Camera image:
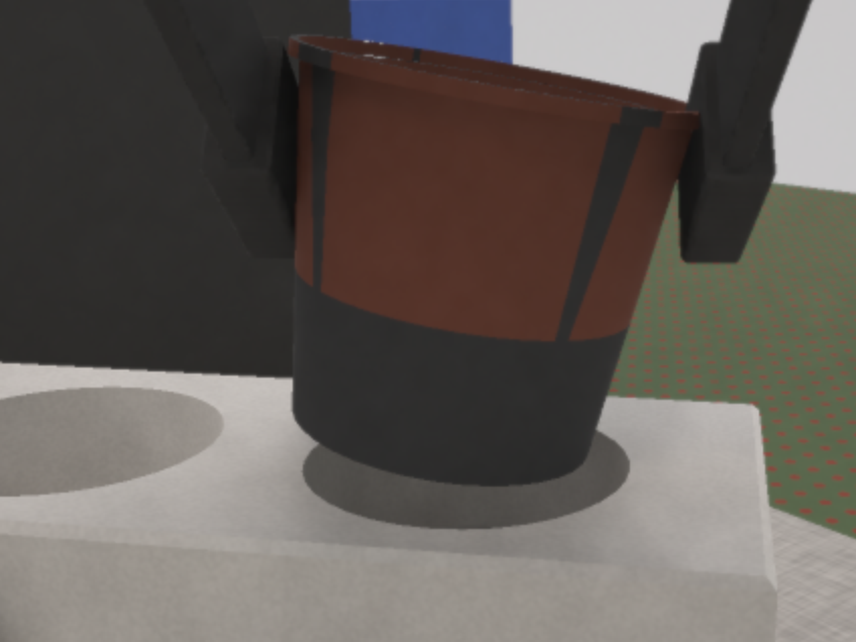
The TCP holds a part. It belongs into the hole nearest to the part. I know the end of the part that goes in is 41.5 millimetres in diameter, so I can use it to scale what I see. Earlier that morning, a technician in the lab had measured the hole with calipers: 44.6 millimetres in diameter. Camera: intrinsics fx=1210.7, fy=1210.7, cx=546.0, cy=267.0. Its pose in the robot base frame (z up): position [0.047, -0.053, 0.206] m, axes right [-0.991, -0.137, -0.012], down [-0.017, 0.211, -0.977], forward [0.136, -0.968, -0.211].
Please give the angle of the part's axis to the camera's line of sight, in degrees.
70 degrees

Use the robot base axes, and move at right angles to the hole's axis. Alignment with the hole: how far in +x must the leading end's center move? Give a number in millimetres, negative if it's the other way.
-4.2

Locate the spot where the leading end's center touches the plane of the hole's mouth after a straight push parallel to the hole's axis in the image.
(442, 450)

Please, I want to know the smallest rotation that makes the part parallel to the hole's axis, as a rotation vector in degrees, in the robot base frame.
[-2, 9, 0]

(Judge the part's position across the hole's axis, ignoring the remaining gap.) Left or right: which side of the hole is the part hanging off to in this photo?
left

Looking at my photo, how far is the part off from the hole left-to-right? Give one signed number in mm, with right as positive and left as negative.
-3.5 mm

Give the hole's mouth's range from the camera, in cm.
16.9 cm

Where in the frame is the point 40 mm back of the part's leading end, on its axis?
(490, 142)

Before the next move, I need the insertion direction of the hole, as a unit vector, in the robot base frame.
[0.02, 0.00, -1.00]

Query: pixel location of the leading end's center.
(442, 424)

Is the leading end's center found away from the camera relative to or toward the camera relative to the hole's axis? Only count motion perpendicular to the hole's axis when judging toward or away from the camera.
away

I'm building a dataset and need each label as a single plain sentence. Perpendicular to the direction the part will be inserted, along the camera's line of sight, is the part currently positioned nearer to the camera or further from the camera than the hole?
It is positioned further from the camera.

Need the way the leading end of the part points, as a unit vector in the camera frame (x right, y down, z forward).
[-0.18, 0.96, 0.21]

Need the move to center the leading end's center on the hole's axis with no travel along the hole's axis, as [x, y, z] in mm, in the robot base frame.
[-4.2, 3.2, -0.1]

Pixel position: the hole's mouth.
(467, 460)
